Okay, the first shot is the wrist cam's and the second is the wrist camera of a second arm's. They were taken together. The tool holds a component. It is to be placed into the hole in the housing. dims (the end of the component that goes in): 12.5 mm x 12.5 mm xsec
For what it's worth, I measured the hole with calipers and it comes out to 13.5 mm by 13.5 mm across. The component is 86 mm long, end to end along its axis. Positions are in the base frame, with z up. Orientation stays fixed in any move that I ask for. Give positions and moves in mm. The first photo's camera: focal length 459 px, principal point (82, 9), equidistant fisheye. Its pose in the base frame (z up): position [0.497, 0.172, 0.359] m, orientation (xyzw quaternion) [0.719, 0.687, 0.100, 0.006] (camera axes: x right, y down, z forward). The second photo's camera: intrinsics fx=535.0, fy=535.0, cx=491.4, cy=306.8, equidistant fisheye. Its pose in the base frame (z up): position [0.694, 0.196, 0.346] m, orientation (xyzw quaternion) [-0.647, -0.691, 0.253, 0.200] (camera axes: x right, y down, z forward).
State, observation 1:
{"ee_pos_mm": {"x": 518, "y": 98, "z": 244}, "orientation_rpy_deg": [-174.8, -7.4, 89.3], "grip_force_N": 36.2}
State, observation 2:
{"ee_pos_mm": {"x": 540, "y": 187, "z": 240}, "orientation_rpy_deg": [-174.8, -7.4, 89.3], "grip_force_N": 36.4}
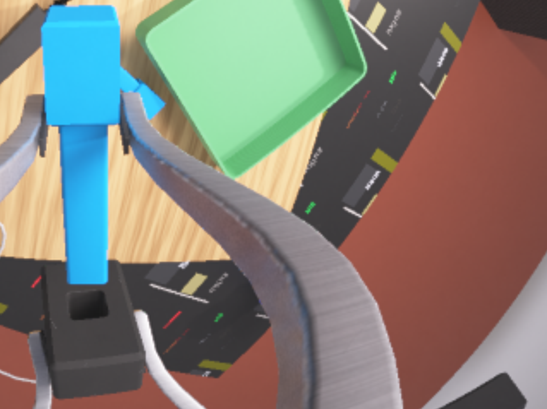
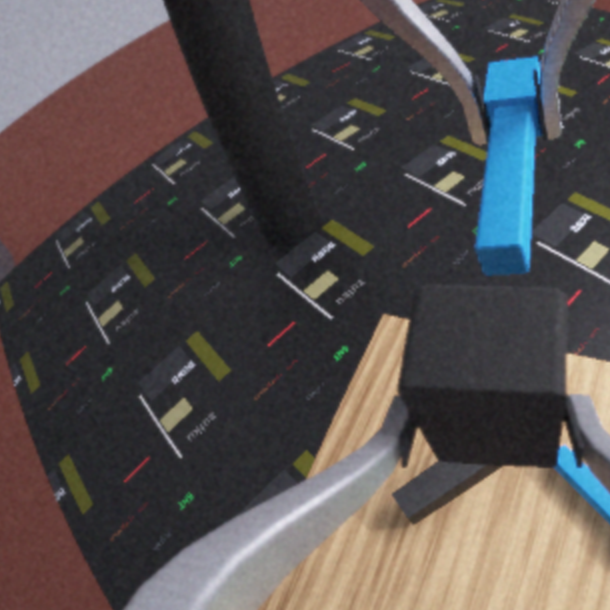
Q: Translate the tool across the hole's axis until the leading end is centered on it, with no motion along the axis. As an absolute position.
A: {"x": 540, "y": 187, "z": 236}

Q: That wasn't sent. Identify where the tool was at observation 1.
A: {"x": 518, "y": 98, "z": 244}

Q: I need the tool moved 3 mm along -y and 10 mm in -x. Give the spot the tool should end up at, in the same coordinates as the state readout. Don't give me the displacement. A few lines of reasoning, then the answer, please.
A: Now at {"x": 540, "y": 187, "z": 240}
Move by {"x": -10, "y": -3, "z": 0}
x: 540 - 10 = 530
y: 187 - 3 = 184
z: 240 + 0 = 240
=> {"x": 530, "y": 184, "z": 240}

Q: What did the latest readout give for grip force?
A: 36.4 N
